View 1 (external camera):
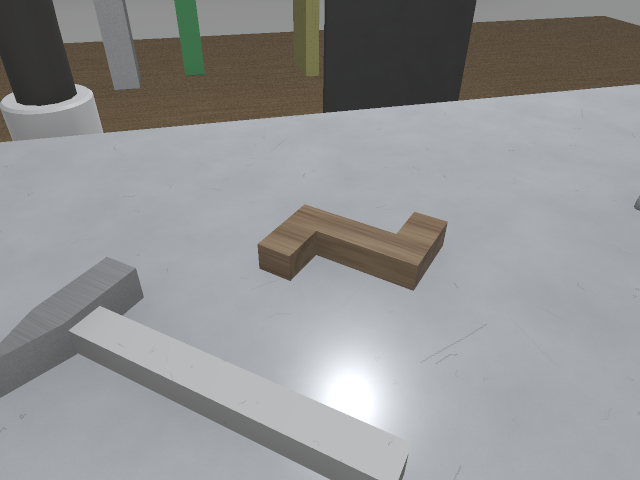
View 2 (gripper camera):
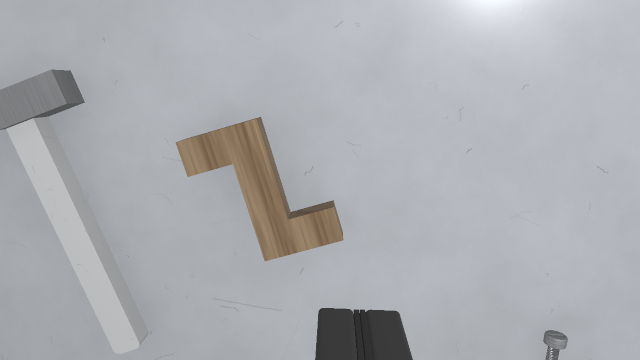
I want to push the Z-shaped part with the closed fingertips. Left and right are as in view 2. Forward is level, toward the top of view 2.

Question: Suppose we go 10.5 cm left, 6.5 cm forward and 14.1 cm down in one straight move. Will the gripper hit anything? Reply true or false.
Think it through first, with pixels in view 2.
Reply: Path of the gripper's tip: (357, 341) to (165, 107)
Height above the table: 19.1 cm to 5.0 cm
Nothing is in the way.
Answer: false
